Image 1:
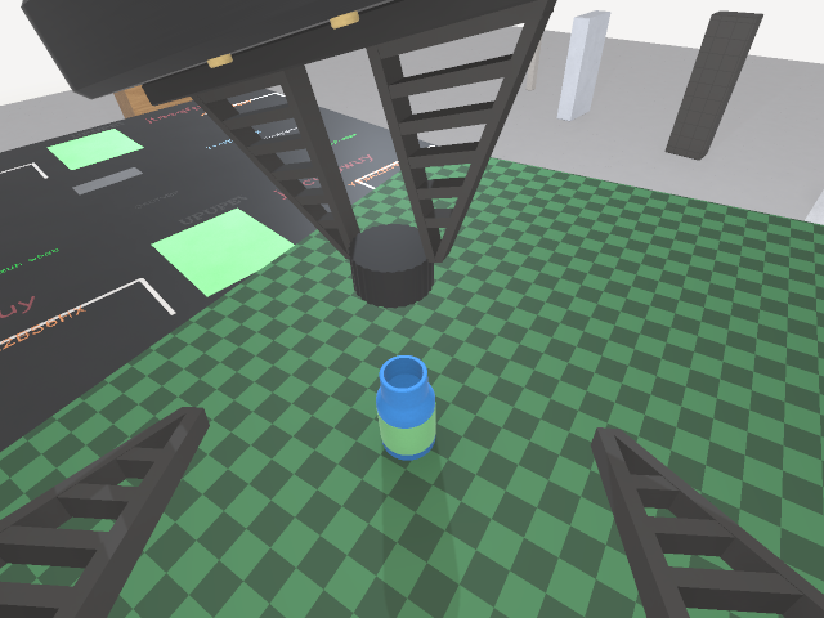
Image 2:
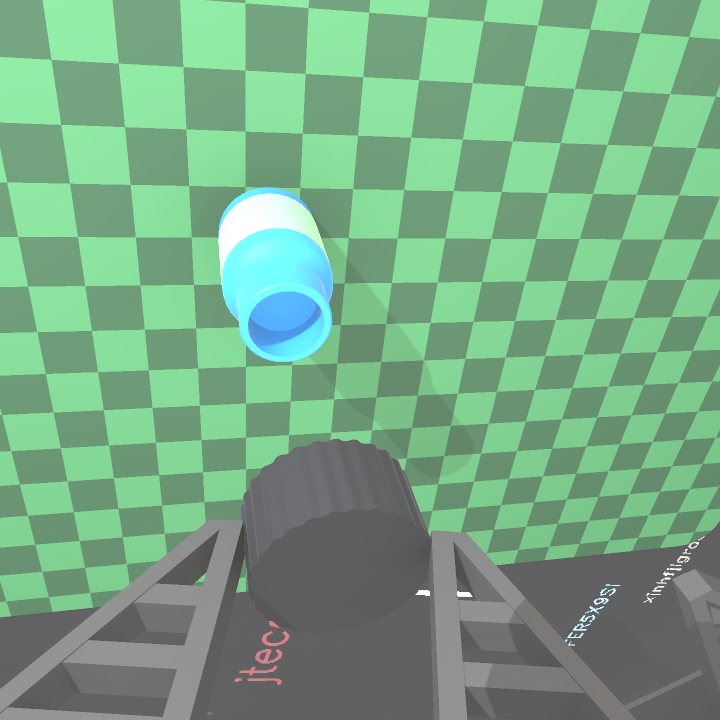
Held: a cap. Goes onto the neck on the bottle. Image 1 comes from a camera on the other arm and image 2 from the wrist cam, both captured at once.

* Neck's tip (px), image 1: (403, 372)
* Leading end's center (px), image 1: (393, 281)
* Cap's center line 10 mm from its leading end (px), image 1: (391, 252)
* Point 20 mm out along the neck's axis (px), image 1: (400, 332)
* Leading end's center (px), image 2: (326, 503)
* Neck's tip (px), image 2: (286, 324)
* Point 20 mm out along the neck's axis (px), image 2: (299, 389)
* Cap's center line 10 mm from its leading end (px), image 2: (340, 561)
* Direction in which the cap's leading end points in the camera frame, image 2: [-0.21, -0.56, 0.80]
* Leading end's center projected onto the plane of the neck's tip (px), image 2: (290, 334)
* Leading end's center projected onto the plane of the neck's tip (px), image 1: (402, 377)

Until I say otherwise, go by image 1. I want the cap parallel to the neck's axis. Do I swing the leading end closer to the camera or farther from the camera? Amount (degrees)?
Closer, 1°

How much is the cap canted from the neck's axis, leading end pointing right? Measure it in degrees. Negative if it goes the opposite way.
-1

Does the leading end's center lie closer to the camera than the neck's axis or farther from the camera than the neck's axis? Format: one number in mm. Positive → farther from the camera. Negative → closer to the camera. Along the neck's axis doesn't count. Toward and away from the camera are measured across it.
-2.2

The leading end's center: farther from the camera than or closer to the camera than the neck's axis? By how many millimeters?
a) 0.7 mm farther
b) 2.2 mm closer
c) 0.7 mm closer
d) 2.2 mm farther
b

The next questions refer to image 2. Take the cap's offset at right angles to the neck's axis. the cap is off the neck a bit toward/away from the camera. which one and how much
away, 2.3 mm

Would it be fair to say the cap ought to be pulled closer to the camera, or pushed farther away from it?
pulled
